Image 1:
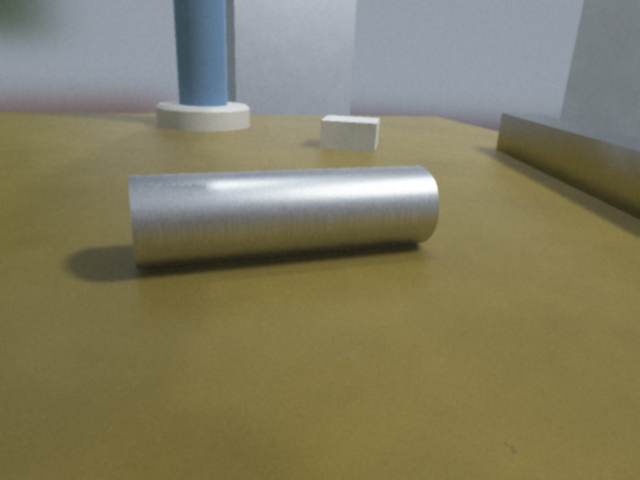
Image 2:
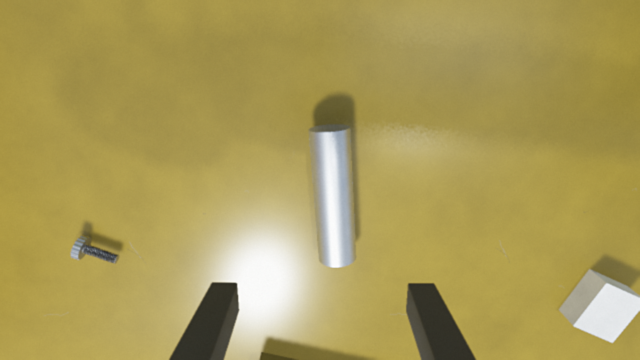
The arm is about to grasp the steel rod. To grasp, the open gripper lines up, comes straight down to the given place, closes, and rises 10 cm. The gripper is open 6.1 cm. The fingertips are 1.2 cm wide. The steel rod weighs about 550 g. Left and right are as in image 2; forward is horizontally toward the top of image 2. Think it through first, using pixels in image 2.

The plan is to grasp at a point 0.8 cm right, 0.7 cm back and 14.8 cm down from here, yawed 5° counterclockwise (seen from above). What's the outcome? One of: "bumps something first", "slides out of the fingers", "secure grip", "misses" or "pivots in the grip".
Open fingertips: (290, 188) and (376, 181)
Their height above the table: 2.5 cm
Way in: clear.
The fingers overlap it by 0.4 cm from their tips.
They meet a corner or a slope.
That's too steep for friction to hold.
Answer: slides out of the fingers
